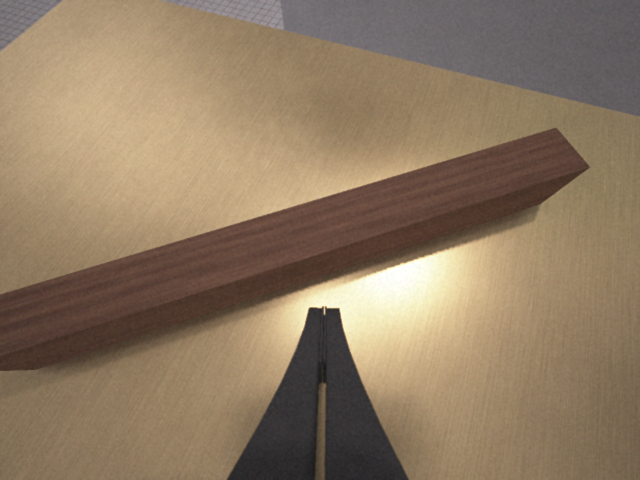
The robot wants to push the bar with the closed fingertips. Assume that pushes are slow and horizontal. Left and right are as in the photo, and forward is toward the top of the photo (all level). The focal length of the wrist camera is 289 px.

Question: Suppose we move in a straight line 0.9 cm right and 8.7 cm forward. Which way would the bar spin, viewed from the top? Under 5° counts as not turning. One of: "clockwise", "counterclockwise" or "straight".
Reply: counterclockwise

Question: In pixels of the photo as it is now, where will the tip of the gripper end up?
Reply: (340, 142)

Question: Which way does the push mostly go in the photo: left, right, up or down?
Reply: up

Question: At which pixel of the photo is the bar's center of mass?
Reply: (300, 246)
